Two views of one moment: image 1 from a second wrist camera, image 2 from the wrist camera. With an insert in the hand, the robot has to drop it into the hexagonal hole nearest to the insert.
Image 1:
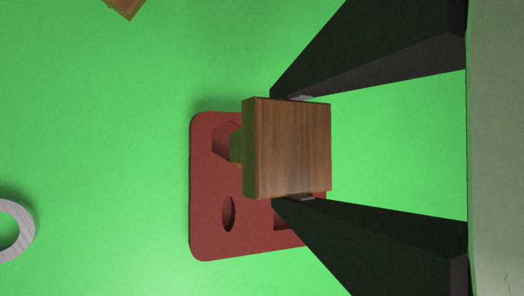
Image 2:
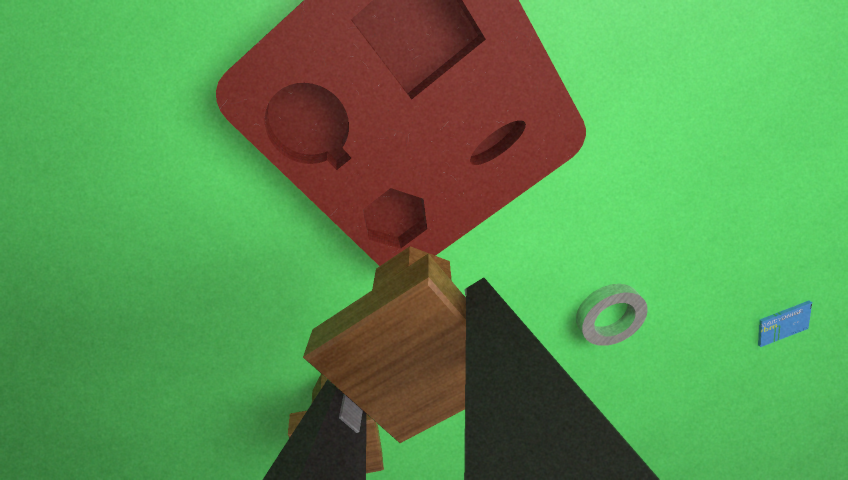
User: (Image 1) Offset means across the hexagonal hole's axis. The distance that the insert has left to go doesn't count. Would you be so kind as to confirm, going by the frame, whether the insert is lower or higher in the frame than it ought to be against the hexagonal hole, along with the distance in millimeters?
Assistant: Lower, 1 mm

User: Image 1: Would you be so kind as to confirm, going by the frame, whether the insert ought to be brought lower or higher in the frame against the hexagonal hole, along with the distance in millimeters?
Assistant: Higher, 1 mm

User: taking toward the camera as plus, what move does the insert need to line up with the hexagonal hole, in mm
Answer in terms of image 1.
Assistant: -1 mm

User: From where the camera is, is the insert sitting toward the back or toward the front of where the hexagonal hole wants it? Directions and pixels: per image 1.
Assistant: front

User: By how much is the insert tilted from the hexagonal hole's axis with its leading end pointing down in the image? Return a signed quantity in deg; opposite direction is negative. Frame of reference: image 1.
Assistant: 7

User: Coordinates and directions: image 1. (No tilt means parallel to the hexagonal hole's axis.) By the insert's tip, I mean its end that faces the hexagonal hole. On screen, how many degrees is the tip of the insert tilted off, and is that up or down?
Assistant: 7°, down

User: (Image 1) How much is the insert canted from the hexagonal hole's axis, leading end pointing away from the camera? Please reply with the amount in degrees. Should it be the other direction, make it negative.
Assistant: -7

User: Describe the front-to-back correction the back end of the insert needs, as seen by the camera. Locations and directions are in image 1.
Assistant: Leaning toward the camera

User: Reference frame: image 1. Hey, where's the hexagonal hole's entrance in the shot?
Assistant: [230, 140]

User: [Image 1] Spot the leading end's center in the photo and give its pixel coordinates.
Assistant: [250, 148]

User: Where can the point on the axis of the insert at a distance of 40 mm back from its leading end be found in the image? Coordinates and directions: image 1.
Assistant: [295, 147]

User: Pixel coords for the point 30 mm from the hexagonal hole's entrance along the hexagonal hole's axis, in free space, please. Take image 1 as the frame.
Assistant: [243, 144]

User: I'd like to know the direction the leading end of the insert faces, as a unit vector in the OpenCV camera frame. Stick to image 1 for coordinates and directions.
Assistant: [-0.51, 0.01, 0.86]

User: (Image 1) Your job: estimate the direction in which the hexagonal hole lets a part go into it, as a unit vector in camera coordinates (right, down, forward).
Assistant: [-0.37, -0.09, 0.92]

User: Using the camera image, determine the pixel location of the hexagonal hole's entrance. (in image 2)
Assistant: [395, 219]

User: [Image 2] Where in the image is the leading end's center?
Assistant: [415, 283]

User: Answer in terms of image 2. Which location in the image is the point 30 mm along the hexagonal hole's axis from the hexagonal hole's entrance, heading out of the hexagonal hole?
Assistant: [405, 258]

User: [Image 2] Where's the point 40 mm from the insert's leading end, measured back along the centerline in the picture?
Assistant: [412, 367]

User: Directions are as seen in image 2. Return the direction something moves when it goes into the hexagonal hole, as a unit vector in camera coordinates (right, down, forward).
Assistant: [-0.16, -0.51, 0.85]

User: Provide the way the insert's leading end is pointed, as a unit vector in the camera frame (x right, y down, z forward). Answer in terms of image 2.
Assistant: [0.00, -0.46, 0.89]

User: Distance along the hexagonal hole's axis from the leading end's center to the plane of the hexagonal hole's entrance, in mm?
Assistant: 45 mm

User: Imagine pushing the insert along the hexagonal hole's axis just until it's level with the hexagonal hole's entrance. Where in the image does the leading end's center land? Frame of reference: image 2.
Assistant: [399, 219]

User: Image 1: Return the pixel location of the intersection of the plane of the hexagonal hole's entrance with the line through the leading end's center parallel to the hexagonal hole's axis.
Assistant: [228, 142]
